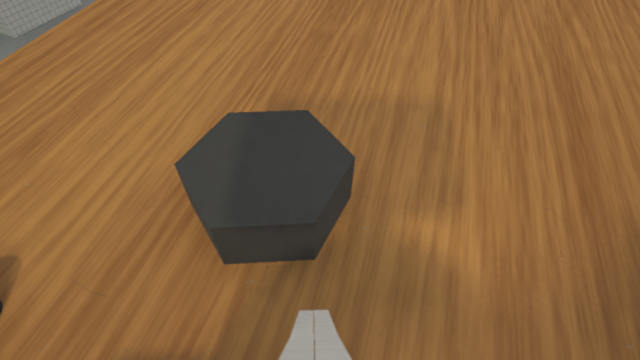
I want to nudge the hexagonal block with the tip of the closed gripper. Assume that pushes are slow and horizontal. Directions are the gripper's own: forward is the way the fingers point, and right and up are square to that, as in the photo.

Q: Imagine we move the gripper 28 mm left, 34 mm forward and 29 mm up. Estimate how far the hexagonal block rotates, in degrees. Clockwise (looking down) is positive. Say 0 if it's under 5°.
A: 25

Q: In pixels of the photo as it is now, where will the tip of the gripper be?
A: (231, 200)

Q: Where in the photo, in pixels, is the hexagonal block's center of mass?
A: (268, 181)

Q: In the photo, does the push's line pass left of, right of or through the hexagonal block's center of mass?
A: Left of it
